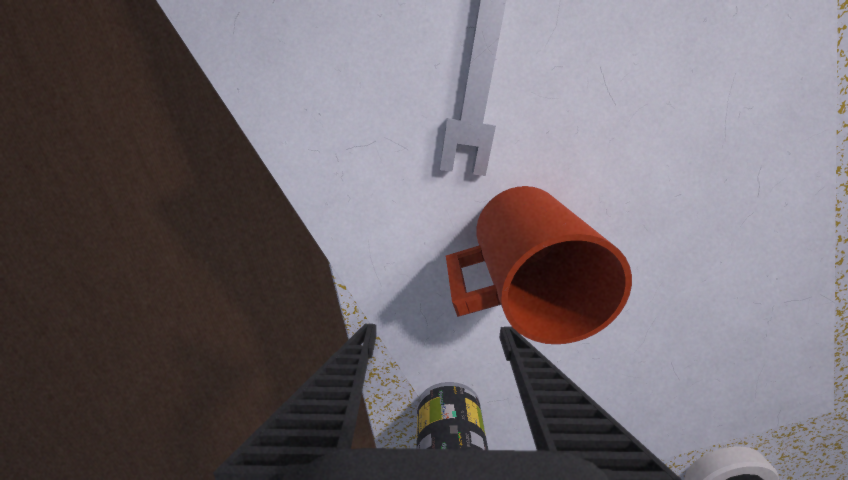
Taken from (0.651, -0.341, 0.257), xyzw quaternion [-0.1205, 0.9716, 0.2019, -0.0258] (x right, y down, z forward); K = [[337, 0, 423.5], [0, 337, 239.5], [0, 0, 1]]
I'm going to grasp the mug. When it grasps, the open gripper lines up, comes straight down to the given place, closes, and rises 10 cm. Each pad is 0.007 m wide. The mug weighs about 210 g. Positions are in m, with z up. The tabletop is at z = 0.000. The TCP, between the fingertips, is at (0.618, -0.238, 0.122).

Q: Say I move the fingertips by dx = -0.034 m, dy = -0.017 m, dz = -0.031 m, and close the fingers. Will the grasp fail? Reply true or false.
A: false

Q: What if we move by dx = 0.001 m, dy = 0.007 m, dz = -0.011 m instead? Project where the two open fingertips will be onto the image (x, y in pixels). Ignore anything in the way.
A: (375, 326) and (490, 328)

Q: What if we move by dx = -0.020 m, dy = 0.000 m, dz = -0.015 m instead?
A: (416, 318) and (528, 320)
